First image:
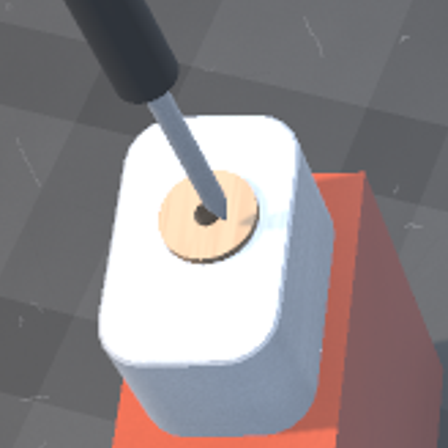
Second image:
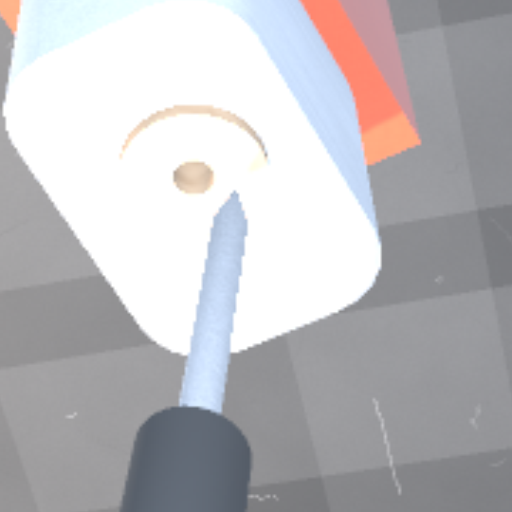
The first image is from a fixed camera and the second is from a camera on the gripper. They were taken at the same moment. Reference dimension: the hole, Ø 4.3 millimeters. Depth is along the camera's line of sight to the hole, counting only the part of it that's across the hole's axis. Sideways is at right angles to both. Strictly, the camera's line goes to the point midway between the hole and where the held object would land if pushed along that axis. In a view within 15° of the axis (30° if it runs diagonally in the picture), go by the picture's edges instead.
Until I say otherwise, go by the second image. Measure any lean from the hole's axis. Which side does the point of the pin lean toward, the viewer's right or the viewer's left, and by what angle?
The viewer's right, 7.0°
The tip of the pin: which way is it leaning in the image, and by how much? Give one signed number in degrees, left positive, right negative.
-7.0°
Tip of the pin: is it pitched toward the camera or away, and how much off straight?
Away, 3.5°
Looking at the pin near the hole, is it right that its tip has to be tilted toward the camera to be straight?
Yes
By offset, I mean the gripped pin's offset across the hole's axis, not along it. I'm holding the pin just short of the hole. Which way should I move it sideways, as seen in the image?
Left.
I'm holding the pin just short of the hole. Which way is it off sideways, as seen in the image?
Right.
